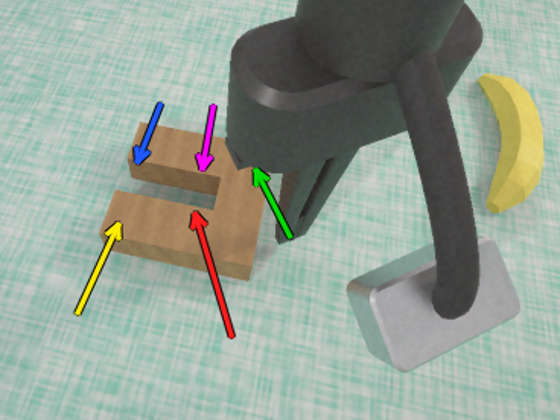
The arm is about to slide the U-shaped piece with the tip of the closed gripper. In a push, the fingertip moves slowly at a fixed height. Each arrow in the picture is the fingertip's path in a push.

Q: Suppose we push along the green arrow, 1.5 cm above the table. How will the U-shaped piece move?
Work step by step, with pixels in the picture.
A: The push goes from [289, 236] to [256, 170].
In the picture, it goes mostly up.
The center of mass is at [197, 198].
The push's line passes right of the center of mass.
Pushing up, right of the center of mass, turns it counterclockwise.
Answer: It slides, and turns counterclockwise by about 20° (seen from above).
